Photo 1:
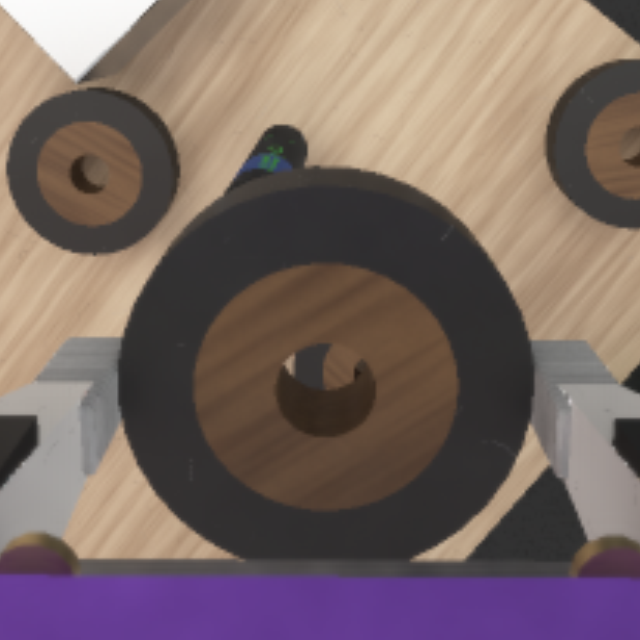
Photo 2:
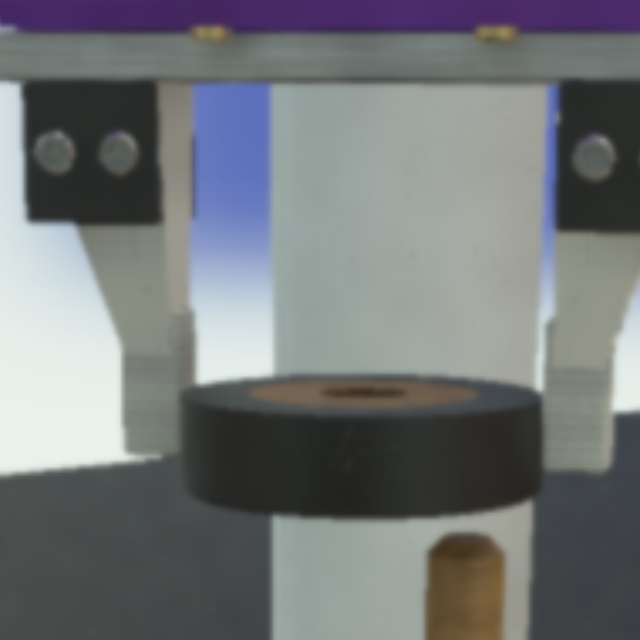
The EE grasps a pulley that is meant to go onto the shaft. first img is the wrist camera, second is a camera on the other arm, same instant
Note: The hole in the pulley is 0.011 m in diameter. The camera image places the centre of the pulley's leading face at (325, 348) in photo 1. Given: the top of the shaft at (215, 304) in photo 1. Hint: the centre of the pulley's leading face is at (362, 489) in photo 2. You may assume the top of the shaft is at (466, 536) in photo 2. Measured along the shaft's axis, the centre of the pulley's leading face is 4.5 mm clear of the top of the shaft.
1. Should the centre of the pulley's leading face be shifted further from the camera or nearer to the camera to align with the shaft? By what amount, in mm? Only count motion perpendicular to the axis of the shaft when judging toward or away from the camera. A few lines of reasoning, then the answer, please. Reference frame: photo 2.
Photo 2: leading end at (362, 489), shaft at (466, 536)
Photo 1: leading end at (325, 348), shaft at (215, 304)
Let g be the gap along the axis, d the offset away from photo 2's camera, and s the offset to the right in photo 2
s ≈ -13.1 mm
In photo 2 it looks 5.6 mm out along the axis: 0.98 g + 0.2 d + 0.01 s = 5.6
In photo 1 it looks -0.3 mm out along the axis: 0.34 g + 0.78 d + 0.52 s = -0.3
Solving: g = 4.5 mm, d = 6.4 mm
=> 6.4 mm nearer
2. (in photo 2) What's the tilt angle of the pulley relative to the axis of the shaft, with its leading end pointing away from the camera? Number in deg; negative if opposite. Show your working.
If it were straight, the pulley would be seen about 80° from end-on
It's seen about 81° from end-on
Its rear end leans 81 - 80 = 1° further from the camera, so its leading end points nearer to the camera
=> -1
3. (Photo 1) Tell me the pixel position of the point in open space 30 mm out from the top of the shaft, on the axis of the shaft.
(171, 405)
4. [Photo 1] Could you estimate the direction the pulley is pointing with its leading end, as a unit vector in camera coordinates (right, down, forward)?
[0.00, -0.22, 0.98]
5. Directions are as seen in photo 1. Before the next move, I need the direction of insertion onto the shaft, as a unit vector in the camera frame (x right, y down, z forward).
[0.02, -0.20, 0.98]
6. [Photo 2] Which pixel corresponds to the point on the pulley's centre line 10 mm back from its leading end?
(363, 410)
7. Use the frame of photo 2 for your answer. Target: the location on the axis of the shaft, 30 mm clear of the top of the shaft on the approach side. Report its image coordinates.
(473, 292)
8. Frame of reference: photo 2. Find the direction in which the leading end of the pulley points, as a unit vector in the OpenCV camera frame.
[-0.01, 0.97, 0.25]
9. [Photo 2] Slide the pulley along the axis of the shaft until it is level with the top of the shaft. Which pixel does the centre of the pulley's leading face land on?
(362, 524)
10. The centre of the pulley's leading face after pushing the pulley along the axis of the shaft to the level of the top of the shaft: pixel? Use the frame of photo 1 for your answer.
(326, 335)
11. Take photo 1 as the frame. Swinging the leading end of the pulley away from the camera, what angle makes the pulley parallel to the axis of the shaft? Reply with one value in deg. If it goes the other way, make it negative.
1
